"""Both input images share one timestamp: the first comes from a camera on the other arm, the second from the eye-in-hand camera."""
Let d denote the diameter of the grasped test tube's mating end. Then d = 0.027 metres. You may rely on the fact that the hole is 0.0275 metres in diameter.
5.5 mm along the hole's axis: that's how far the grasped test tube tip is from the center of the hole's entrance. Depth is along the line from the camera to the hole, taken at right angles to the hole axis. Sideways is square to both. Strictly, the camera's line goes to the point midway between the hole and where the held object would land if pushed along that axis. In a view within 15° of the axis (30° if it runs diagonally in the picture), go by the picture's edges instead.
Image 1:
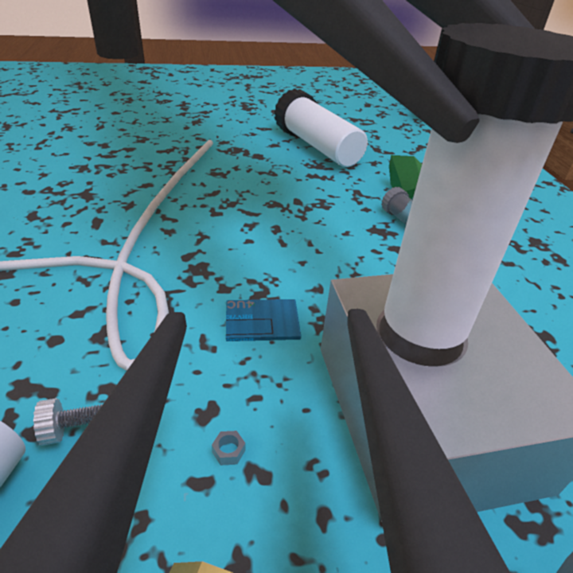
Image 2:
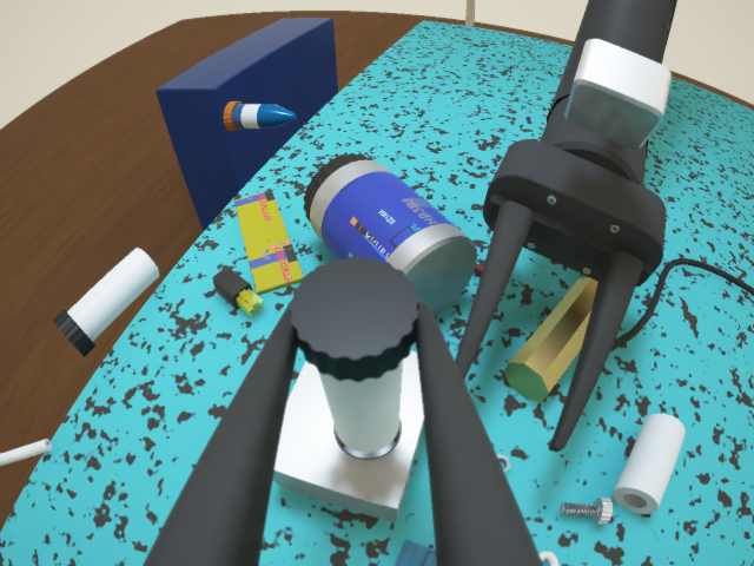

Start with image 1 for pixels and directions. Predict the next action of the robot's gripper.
It's lined up and straight, so guide it straight in.
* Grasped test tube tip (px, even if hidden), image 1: x=425, y=319
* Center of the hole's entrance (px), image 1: x=421, y=332
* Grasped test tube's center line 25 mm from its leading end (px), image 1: x=447, y=256
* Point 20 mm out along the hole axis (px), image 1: x=437, y=285
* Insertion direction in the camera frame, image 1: [-0.06, 0.77, 0.64]
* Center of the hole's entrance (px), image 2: x=367, y=427
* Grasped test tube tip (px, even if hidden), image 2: x=367, y=422
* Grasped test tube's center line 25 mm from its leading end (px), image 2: x=364, y=397
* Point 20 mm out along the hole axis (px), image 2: x=365, y=409
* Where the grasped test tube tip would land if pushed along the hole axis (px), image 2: x=367, y=427
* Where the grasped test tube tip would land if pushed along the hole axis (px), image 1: x=421, y=331
